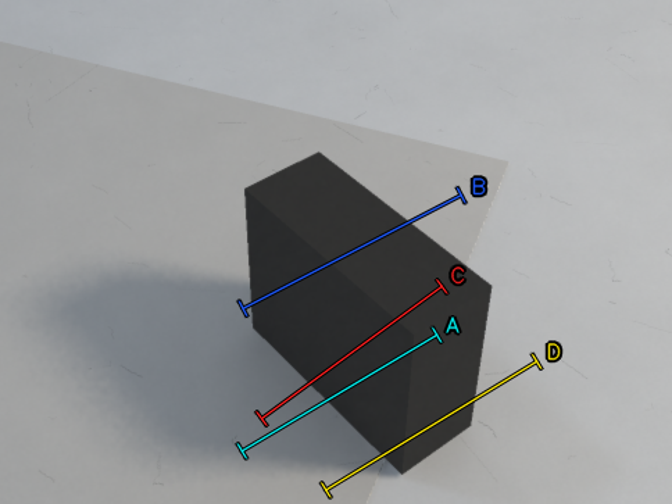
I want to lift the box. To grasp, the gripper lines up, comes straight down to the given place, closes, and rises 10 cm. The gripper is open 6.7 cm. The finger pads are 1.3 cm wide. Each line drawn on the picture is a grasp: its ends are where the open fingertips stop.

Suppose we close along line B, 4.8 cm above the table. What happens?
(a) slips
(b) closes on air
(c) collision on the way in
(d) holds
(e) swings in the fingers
d
